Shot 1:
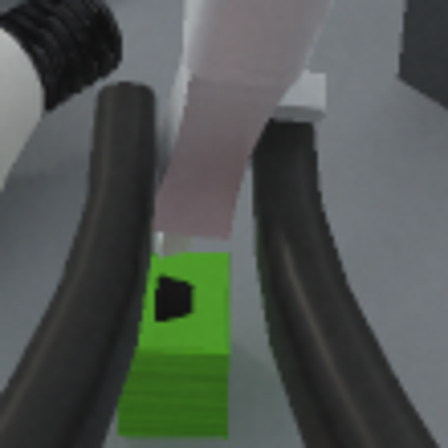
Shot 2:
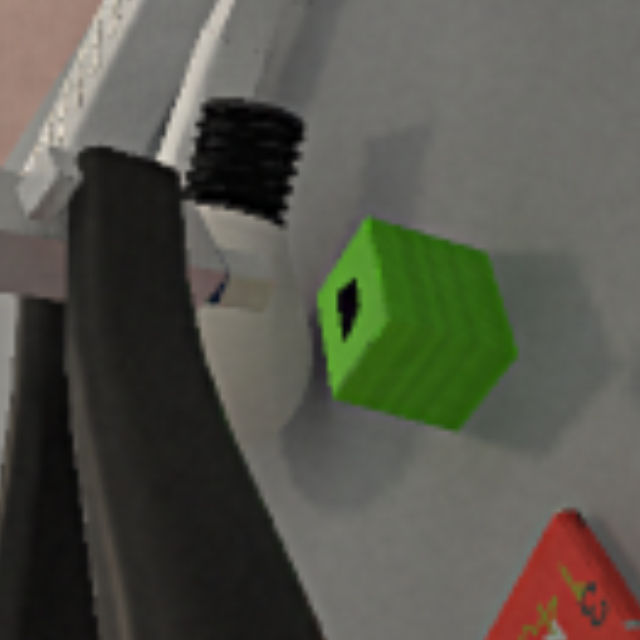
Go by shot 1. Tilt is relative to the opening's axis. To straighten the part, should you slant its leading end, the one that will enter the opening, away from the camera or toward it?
toward
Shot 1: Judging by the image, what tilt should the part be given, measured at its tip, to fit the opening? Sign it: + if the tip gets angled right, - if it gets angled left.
9°
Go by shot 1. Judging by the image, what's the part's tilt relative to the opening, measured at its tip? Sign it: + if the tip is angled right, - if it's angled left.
-9°
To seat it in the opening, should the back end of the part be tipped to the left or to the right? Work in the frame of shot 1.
left
